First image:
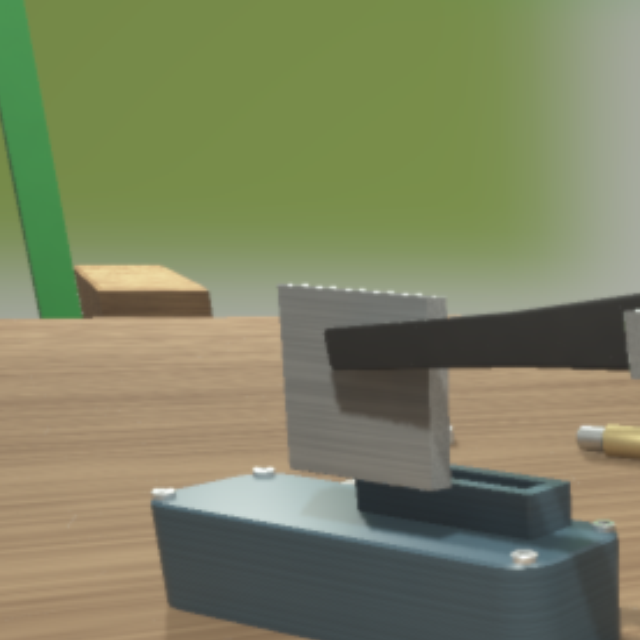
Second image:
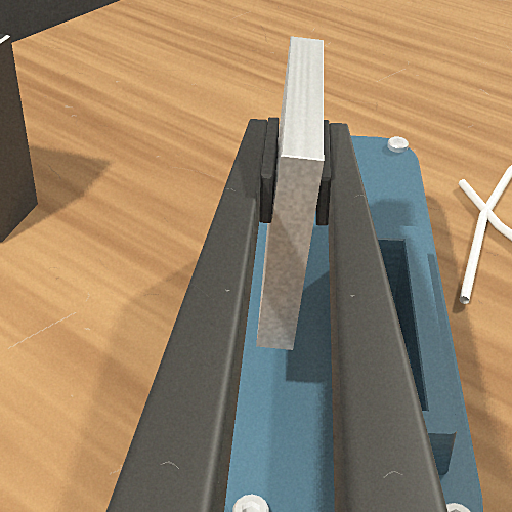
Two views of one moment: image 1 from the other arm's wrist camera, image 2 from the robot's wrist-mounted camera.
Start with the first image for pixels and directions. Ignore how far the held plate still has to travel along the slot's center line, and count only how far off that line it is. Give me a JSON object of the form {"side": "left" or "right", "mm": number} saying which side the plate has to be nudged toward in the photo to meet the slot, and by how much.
{"side": "right", "mm": 21.3}

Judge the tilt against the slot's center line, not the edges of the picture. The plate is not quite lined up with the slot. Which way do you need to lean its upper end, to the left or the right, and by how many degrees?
To the left, 3°

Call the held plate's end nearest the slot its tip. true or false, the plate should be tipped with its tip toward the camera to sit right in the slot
false

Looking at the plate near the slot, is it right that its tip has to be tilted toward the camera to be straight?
No

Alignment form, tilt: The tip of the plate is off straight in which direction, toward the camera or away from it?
The tip is off straight by 3° toward the camera.

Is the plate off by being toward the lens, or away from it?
Toward the lens, 10.5 mm.
